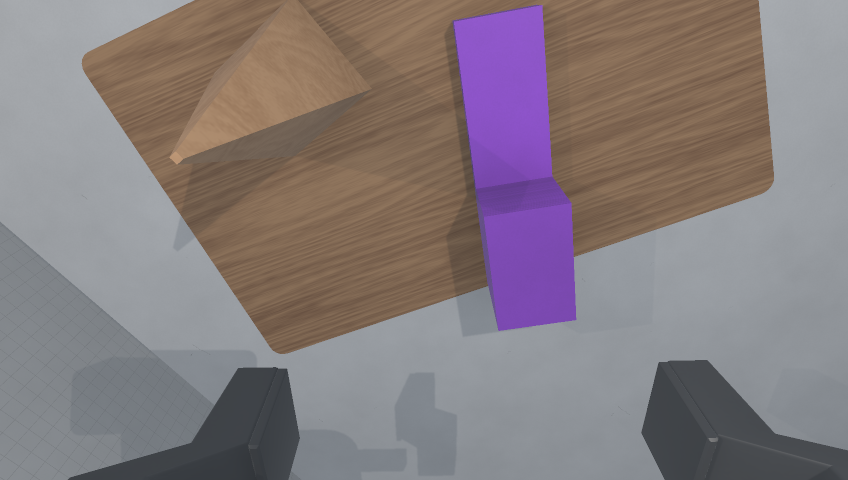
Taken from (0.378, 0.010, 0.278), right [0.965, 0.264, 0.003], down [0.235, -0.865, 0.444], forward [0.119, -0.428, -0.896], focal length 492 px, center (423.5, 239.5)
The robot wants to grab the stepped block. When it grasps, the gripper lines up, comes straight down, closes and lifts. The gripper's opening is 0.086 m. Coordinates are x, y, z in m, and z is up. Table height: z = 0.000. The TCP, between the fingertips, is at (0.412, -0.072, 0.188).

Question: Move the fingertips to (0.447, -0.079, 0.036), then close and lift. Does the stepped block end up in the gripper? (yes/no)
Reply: yes
